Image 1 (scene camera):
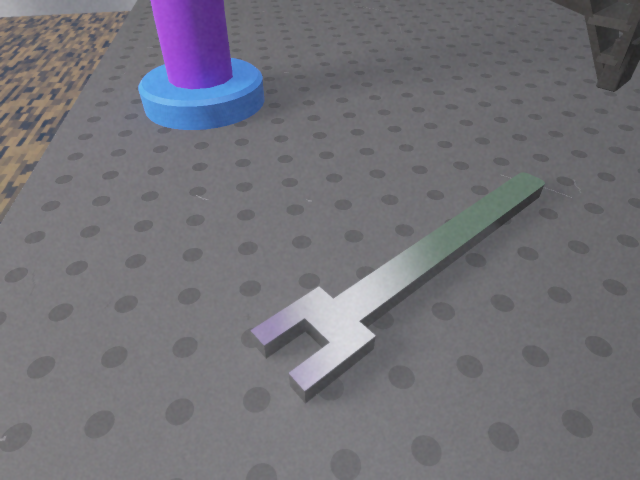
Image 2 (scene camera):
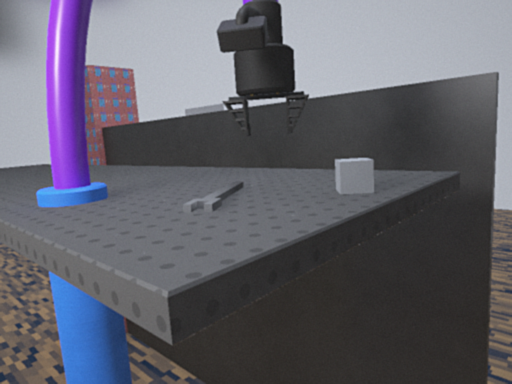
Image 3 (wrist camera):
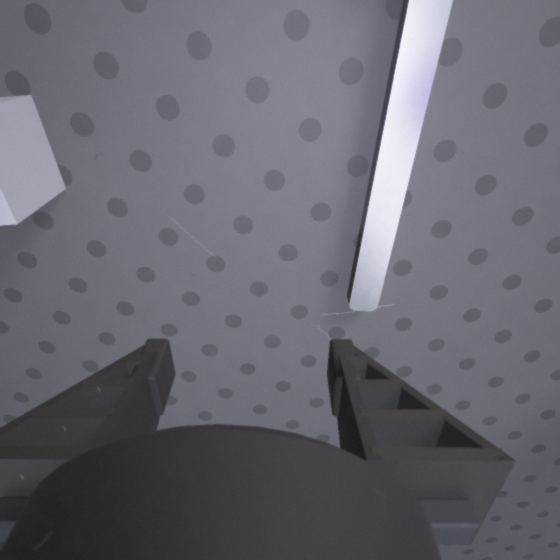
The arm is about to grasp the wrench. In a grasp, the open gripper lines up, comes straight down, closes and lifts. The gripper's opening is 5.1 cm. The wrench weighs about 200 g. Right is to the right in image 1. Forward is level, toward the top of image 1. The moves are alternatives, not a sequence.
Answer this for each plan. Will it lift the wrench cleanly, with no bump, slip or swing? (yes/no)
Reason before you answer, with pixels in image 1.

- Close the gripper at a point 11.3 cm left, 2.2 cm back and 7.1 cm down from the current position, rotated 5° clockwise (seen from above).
Open fingertips: (326, 261) and (411, 333)
Their height above the table: 0.4 cm
Way in: clear.
The fingers overlap it by 0.5 cm from their tips.
Width at the pads: 1.4 cm
Once gripped, the pads press on it head-on.
Weight: about 200 g
Center of mass: (420, 262), 3.2 cm horizontally from the middle of where it's gripped
The pads can hold that.
Answer: yes

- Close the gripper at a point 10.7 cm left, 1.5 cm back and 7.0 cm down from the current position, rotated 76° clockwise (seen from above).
Open fingertips: (350, 322) and (403, 246)
Their height above the table: 0.5 cm
Way in: a finger hits the wrench at (331, 310).
Answer: no

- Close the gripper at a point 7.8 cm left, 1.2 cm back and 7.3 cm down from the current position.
Open fingertips: (398, 250) and (498, 311)
Their height above the table: 0.3 cm
Way in: clear.
The fingers overlap it by 0.6 cm from their tips.
Width at the pads: 1.4 cm
Once gripped, the pads press on it head-on.
Weight: about 200 g
Center of mass: (420, 262), 0.1 cm horizontally from the middle of where it's gripped
The pads can hold that.
Answer: yes
